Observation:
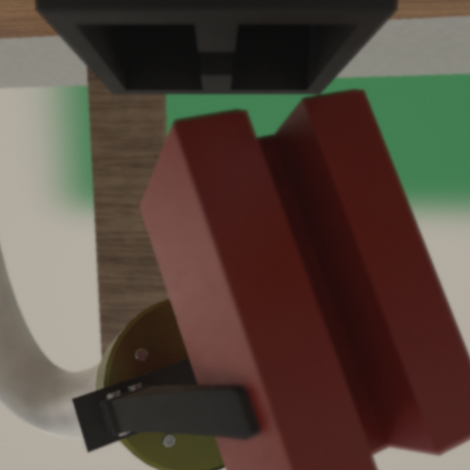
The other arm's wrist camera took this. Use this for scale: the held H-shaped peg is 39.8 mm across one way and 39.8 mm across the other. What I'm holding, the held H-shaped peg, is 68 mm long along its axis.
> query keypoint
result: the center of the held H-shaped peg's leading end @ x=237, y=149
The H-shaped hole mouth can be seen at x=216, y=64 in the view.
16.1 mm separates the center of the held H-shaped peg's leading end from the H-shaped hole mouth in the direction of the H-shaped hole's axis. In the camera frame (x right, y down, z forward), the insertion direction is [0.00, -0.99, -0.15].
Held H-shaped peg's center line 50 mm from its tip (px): x=316, y=370
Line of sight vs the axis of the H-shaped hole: 75°
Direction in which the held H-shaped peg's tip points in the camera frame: [-0.32, -0.94, 0.11]
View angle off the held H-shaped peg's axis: 70°
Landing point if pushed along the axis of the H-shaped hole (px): x=238, y=72

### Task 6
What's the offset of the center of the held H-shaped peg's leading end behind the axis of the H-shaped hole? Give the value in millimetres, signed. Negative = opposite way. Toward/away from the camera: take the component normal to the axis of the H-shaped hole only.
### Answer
5.8

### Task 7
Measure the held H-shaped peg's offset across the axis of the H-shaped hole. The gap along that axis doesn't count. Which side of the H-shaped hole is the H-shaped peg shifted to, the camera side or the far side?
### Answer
The far side, 5.8 mm.

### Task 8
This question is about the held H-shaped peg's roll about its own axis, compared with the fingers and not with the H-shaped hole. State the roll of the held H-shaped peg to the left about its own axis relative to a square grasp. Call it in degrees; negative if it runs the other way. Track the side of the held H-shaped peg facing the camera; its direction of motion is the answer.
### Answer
0

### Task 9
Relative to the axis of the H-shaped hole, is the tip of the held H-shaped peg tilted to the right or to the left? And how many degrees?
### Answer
Left, 19°

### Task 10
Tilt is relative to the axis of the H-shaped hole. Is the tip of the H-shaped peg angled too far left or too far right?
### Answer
Too far left

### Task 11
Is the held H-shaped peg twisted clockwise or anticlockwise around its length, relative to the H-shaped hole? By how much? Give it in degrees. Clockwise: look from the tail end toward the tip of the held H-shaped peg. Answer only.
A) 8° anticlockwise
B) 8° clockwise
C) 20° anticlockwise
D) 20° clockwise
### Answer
D

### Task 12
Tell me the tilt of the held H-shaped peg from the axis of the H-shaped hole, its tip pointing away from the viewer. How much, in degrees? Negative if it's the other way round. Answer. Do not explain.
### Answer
15

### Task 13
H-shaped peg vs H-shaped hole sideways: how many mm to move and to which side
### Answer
4.5 mm, left

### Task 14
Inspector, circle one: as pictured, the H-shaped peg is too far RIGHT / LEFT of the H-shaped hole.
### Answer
Right
